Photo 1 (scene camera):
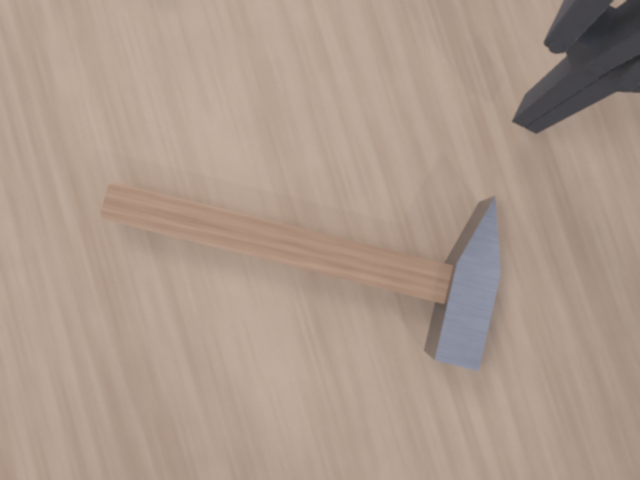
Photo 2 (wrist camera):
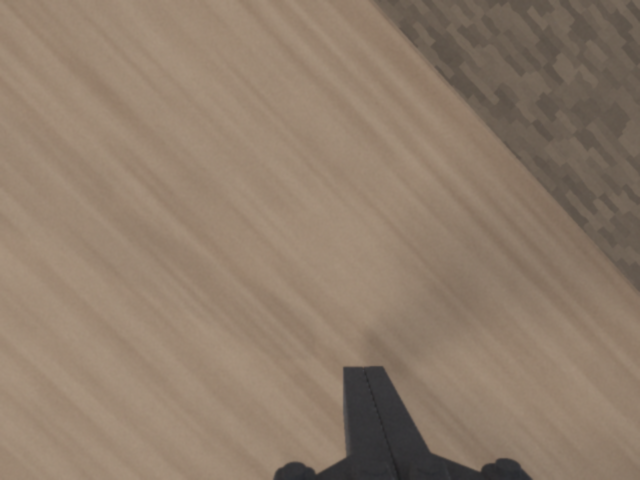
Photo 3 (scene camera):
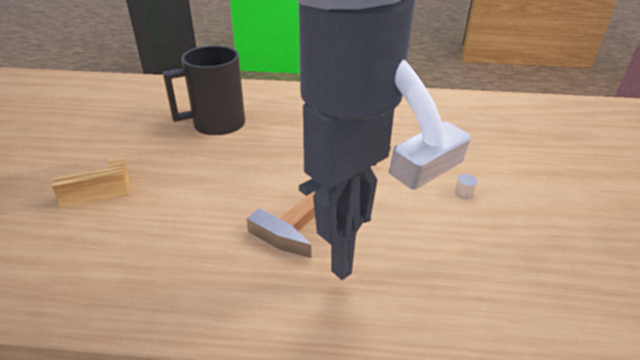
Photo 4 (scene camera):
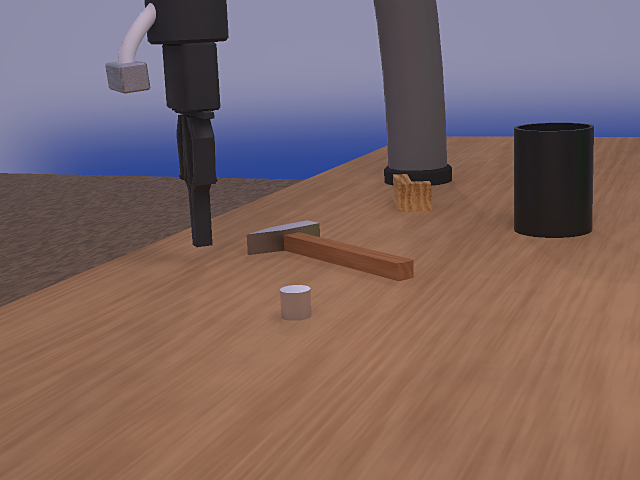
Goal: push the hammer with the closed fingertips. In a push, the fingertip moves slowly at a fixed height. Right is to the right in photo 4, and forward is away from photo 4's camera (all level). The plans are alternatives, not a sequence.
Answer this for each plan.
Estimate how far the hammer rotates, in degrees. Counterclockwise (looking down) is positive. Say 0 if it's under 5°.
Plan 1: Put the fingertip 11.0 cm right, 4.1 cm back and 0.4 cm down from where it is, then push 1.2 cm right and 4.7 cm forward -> 28
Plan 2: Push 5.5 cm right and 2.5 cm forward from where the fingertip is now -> 0
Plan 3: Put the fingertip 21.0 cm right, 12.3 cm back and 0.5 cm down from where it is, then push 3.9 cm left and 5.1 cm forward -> 0
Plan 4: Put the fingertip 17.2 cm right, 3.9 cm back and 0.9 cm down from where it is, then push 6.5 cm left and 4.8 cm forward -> -16
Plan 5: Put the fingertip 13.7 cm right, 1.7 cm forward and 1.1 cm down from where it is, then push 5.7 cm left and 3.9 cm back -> -47
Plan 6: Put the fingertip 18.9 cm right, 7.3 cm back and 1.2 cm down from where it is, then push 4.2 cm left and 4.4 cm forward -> 0
